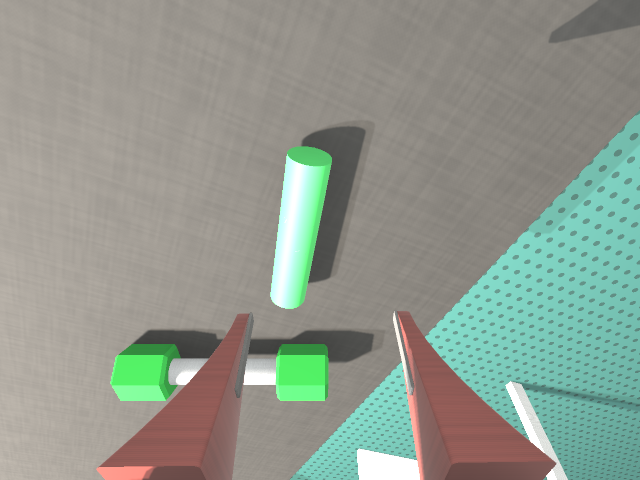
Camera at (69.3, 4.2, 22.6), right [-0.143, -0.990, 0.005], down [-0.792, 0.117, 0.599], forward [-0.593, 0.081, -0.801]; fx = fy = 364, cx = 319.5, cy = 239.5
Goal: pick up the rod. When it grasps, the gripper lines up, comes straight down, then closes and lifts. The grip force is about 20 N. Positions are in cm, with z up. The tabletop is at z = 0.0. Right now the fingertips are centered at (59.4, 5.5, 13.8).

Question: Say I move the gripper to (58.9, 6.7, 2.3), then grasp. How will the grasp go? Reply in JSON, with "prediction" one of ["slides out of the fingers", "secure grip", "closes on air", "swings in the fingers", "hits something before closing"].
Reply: {"prediction": "slides out of the fingers"}

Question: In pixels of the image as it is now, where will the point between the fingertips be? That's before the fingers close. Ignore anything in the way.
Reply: (302, 181)

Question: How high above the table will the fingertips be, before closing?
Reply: 2.3 cm

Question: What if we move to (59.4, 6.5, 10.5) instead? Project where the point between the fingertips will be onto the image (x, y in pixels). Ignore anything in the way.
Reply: (299, 258)

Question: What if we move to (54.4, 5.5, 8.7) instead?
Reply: (334, 306)

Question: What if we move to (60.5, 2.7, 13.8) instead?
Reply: (401, 285)

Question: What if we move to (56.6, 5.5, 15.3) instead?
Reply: (334, 398)

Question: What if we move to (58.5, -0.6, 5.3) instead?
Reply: (435, 196)

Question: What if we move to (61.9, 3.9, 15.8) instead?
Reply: (370, 304)

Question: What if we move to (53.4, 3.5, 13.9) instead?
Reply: (386, 402)

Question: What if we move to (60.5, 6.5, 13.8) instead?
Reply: (291, 296)
